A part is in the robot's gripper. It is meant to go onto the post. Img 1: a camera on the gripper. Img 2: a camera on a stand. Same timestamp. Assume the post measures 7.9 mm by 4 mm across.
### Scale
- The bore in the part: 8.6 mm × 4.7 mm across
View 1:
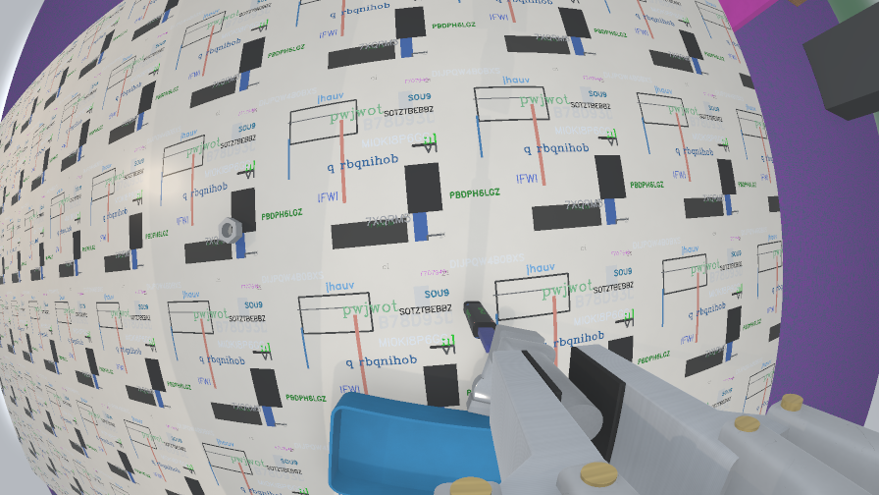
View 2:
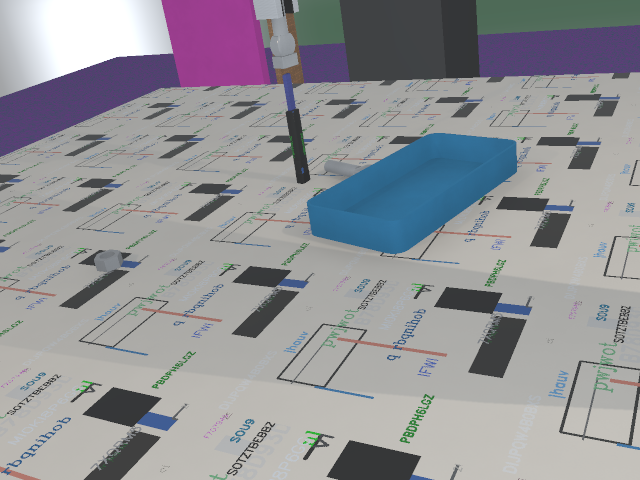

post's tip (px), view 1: [495, 349]
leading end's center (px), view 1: [513, 344]
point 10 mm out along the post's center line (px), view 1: [499, 356]
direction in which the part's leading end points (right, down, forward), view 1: [-0.01, 0.00, 1.00]
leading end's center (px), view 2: [286, 66]
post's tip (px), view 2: [286, 73]
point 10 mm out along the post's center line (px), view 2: [284, 63]
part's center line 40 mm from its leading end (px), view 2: [279, 21]
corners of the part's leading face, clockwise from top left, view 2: [273, 68], [288, 63], [299, 64], [284, 69]
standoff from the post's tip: 5.4 mm
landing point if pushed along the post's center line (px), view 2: [287, 72]
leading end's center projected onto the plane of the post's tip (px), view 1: [510, 341]
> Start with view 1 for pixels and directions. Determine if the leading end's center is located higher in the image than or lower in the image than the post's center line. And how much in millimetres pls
higher, 3.6 mm
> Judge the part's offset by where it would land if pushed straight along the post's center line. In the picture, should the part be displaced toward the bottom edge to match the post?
Yes
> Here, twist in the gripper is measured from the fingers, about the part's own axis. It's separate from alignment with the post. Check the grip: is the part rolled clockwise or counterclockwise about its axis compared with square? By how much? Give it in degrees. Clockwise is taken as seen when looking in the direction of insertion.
clockwise, 13 deg
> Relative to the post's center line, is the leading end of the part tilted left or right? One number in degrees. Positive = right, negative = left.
0
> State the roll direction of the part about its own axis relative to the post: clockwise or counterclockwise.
clockwise
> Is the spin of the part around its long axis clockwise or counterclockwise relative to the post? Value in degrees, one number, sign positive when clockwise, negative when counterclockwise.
13
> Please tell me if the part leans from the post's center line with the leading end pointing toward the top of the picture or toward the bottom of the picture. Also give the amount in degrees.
0 deg
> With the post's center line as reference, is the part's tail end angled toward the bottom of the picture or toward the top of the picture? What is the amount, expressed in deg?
0 deg
